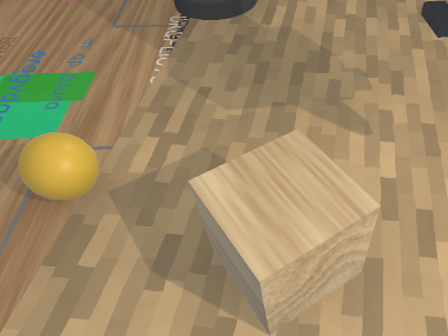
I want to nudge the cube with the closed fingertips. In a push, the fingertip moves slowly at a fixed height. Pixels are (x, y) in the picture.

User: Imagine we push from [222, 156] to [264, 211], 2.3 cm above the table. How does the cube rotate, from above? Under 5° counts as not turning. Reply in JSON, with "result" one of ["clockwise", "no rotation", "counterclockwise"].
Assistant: {"result": "no rotation"}
